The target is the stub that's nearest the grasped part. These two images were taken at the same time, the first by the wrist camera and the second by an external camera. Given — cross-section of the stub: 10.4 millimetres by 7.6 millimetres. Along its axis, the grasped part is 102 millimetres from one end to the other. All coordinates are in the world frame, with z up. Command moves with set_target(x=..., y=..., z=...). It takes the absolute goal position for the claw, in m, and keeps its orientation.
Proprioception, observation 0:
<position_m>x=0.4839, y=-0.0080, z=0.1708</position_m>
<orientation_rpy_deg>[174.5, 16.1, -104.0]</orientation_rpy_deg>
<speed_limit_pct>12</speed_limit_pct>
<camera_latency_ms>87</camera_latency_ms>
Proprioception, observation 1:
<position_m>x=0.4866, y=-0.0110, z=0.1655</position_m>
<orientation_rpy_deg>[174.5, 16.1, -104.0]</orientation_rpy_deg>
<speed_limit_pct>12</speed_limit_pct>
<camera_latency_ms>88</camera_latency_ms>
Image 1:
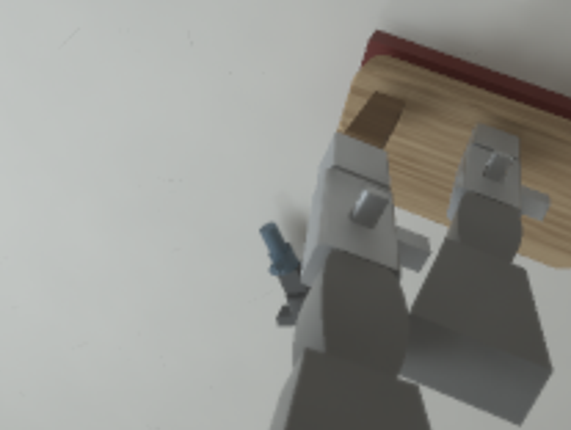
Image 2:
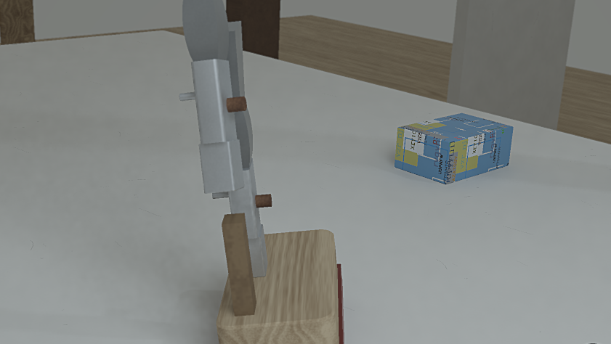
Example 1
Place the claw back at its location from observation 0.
set_target(x=0.4839, y=-0.0080, z=0.1708)
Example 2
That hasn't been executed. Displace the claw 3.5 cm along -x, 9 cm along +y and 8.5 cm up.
set_target(x=0.4516, y=0.0790, z=0.2505)
